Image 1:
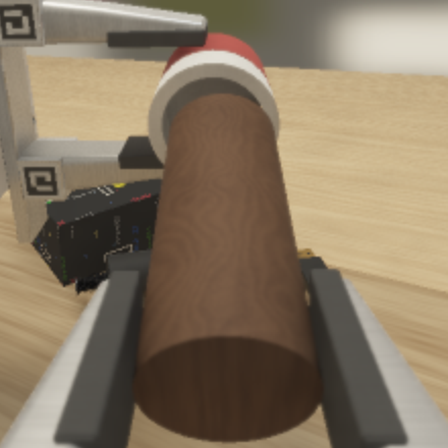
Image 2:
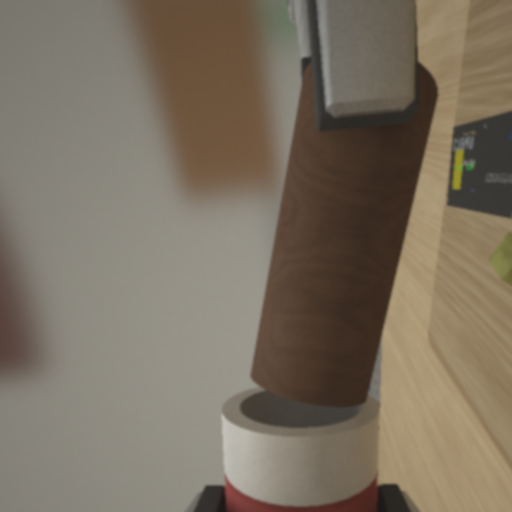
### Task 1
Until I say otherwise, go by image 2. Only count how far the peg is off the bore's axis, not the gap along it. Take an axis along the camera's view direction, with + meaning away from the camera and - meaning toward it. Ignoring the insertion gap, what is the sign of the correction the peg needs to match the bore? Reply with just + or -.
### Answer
-
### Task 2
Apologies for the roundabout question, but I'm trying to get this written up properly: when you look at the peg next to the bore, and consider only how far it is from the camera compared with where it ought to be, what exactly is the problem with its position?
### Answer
It's too far from the camera
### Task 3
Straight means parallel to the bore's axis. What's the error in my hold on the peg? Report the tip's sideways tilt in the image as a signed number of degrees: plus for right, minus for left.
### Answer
-12°
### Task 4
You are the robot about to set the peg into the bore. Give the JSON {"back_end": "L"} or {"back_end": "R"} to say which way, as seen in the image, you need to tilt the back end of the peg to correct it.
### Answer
{"back_end": "L"}
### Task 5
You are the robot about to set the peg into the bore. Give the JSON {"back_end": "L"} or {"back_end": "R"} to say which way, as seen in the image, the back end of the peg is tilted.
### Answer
{"back_end": "R"}
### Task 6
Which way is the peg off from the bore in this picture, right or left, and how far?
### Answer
Right, 2 mm
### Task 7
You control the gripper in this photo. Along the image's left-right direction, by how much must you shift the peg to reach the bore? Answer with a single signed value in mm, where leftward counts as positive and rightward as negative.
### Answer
+2 mm
